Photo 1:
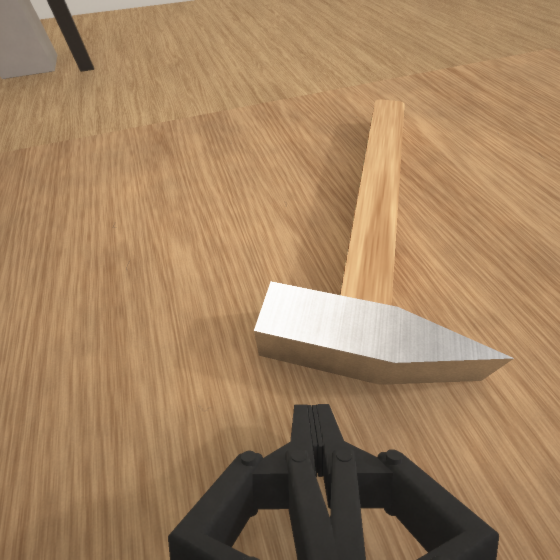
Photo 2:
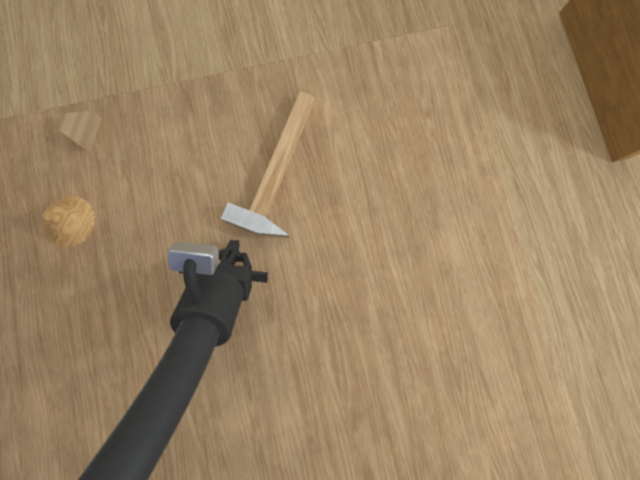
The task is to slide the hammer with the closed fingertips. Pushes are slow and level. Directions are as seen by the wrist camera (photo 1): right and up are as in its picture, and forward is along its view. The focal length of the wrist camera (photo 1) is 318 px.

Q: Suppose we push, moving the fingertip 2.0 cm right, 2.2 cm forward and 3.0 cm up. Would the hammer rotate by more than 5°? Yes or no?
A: No

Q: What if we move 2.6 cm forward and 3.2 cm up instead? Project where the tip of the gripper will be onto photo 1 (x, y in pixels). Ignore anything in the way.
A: (306, 330)

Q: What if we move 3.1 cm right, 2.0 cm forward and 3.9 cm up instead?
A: (373, 315)

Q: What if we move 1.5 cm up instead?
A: (311, 379)

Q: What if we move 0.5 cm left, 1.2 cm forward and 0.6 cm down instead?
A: (298, 420)
